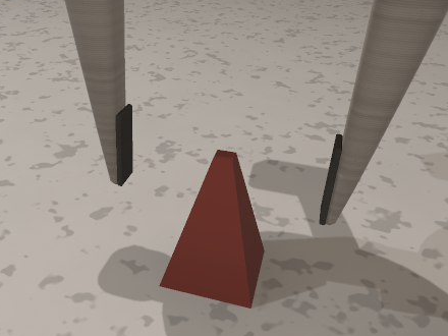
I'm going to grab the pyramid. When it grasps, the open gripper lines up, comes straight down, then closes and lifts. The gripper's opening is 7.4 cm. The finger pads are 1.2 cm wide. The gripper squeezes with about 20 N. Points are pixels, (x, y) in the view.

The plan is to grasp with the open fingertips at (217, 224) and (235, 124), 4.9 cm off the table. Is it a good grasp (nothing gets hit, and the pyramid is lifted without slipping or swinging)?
Yes
